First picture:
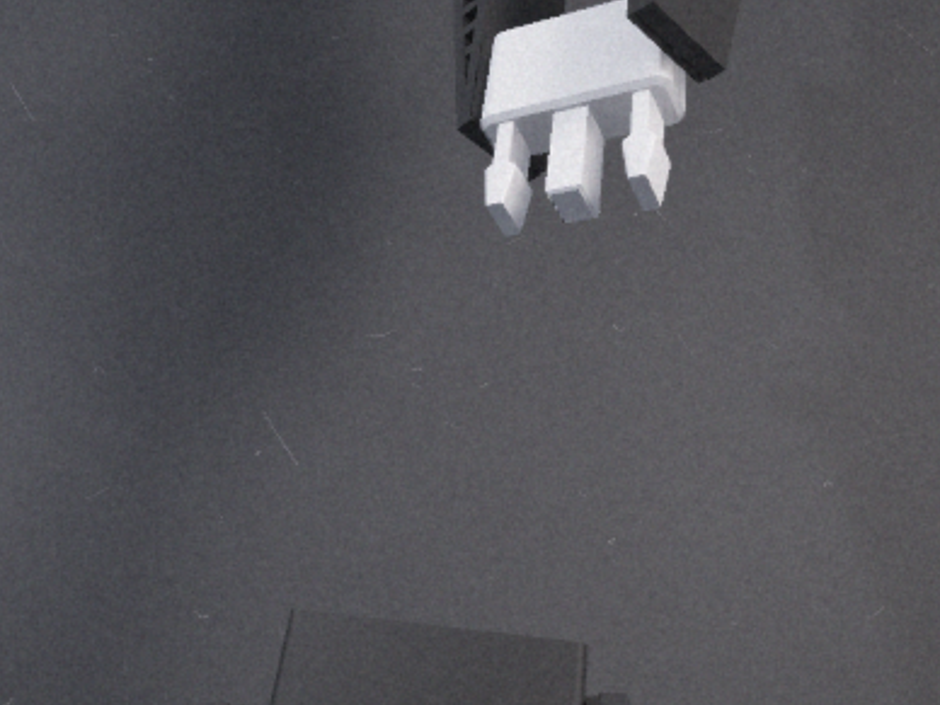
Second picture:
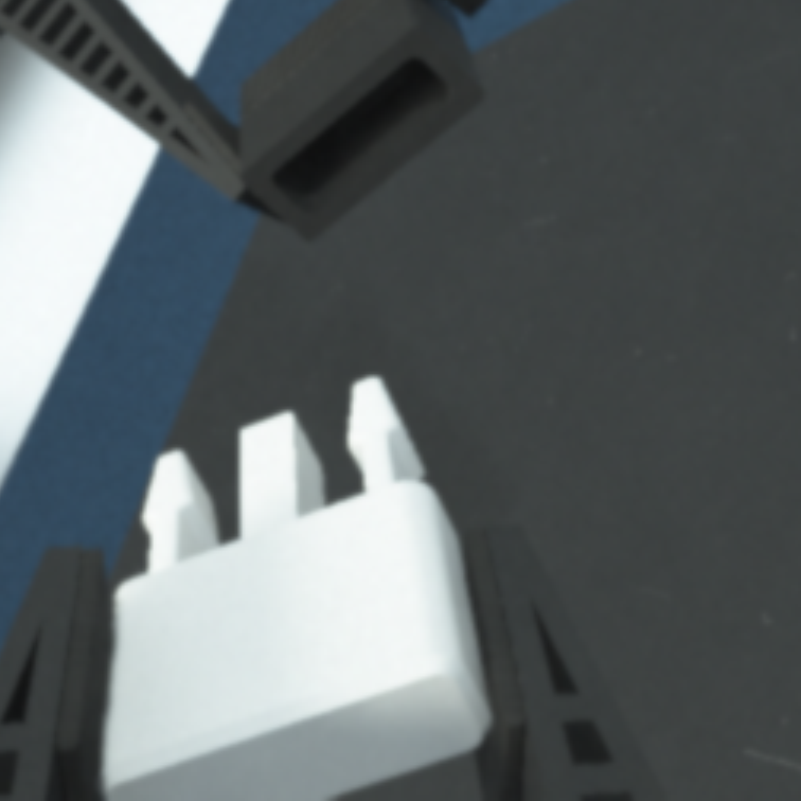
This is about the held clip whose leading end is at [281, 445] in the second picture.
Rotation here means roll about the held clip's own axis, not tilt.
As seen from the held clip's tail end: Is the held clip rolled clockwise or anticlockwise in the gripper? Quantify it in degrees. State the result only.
21.8° anticlockwise
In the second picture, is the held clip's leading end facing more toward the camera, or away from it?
away
